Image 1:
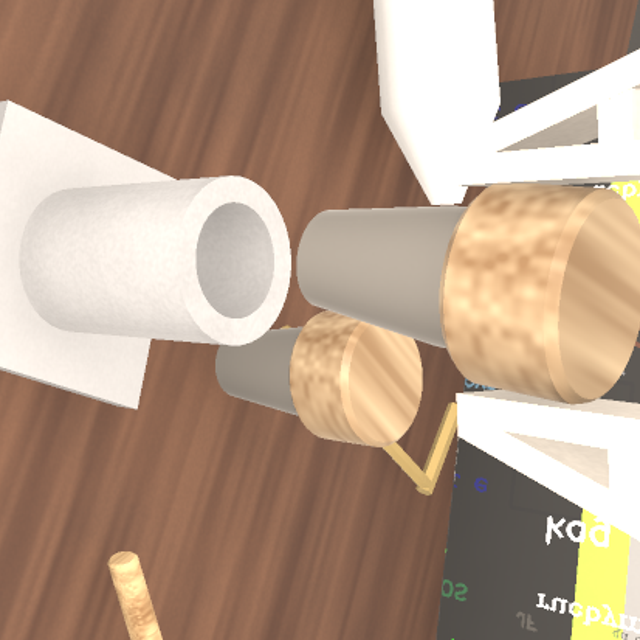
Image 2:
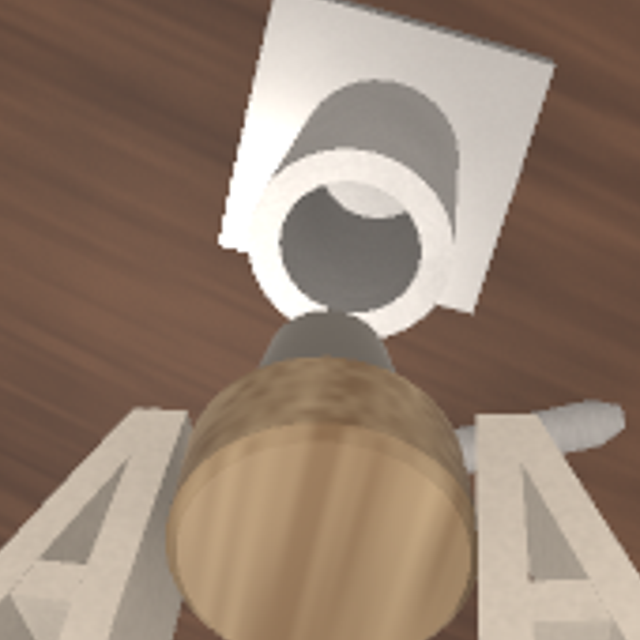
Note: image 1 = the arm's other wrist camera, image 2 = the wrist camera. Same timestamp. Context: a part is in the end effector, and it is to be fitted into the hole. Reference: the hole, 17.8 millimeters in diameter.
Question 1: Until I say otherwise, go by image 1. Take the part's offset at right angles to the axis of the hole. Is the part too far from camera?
No
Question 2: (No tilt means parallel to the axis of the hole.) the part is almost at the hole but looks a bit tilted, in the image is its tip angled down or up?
its tip is angled up.
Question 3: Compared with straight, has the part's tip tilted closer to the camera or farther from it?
Closer to the camera.
